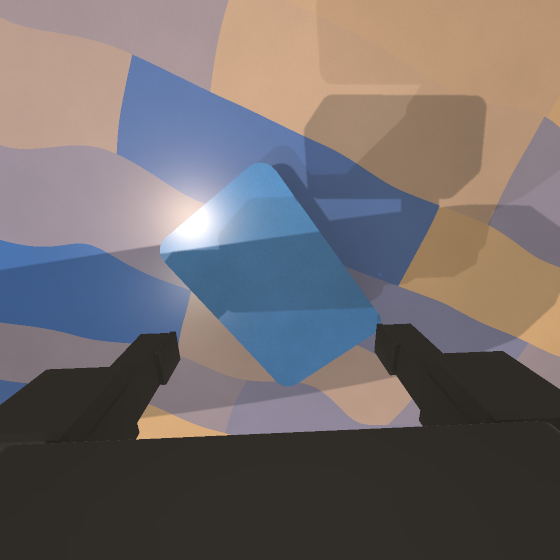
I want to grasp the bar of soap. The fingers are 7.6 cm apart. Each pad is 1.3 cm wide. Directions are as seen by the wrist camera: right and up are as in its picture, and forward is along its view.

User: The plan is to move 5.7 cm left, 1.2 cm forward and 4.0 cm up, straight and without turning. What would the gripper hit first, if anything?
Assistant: The bar of soap

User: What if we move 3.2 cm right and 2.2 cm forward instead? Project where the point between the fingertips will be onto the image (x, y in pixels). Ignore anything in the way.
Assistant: (345, 330)

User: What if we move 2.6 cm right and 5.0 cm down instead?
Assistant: (344, 469)

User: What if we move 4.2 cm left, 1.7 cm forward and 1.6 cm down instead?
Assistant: (183, 368)

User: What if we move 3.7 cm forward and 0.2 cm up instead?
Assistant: (278, 321)

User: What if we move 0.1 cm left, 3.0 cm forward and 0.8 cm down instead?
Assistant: (276, 343)

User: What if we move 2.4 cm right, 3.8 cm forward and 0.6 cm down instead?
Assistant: (323, 336)

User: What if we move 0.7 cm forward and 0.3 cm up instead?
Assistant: (277, 329)

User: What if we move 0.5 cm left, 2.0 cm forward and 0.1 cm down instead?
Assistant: (266, 332)
